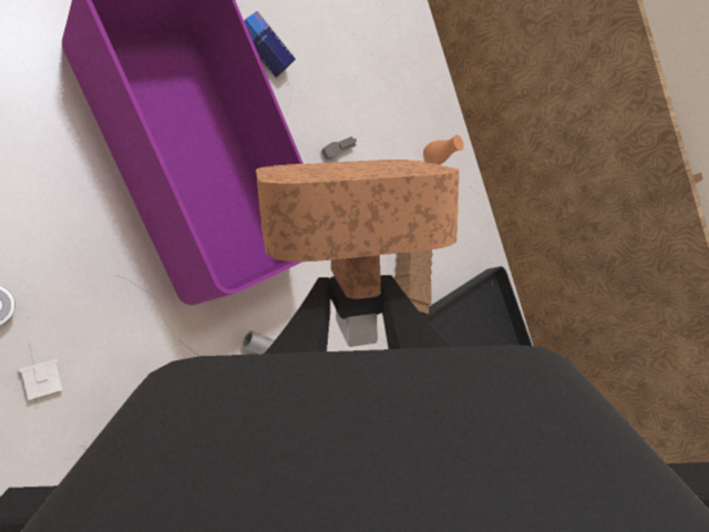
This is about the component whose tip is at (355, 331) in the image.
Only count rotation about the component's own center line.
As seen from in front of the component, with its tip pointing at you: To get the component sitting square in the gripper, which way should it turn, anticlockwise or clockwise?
anticlockwise
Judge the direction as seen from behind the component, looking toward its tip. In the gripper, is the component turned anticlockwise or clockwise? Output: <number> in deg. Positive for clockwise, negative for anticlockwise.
-12
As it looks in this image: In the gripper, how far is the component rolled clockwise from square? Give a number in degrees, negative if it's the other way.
-12
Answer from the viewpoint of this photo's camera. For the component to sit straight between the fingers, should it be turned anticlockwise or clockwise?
clockwise
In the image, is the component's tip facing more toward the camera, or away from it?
away
